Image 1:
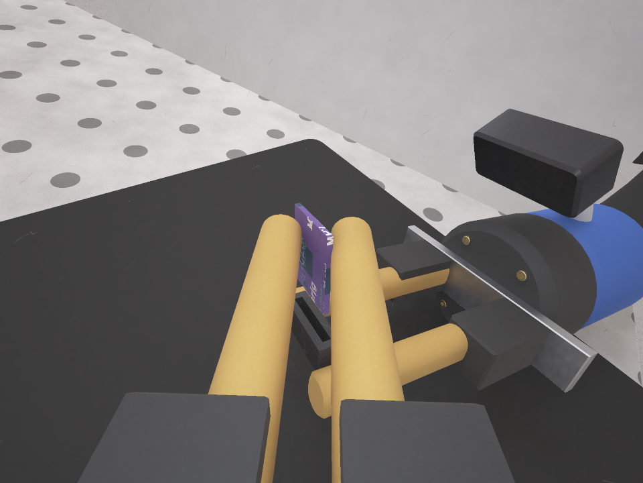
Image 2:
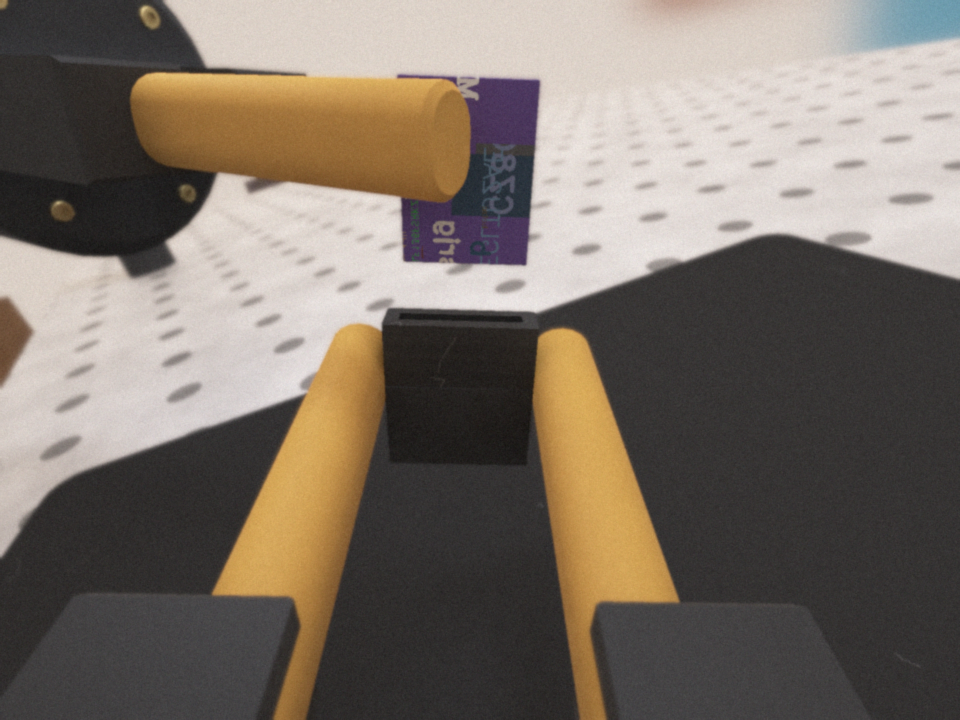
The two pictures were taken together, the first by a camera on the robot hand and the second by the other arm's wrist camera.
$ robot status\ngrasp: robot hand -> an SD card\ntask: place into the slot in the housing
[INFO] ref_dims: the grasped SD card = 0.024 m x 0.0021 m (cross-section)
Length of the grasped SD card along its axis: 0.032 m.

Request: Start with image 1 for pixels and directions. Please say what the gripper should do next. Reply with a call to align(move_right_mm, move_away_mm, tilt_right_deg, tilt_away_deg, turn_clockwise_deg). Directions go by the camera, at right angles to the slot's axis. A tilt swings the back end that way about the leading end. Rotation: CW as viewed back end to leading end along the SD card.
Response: align(0.3, -0.5, 0, 0, 0)
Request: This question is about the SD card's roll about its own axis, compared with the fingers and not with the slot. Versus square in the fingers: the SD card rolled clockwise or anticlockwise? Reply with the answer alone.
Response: Anticlockwise
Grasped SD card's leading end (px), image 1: (311, 293)
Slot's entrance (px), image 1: (311, 317)
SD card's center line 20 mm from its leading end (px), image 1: (312, 249)
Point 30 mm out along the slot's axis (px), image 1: (312, 253)
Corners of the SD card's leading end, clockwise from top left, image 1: (295, 276), (300, 275), (329, 313), (323, 315)
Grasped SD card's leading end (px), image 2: (465, 262)
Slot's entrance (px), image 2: (461, 317)
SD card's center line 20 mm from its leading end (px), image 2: (467, 153)
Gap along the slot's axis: 11.6 mm
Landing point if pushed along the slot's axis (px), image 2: (463, 317)
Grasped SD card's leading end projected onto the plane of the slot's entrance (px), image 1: (310, 316)
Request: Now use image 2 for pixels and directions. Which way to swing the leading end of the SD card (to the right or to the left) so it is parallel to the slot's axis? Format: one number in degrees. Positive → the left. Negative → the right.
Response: 0.0
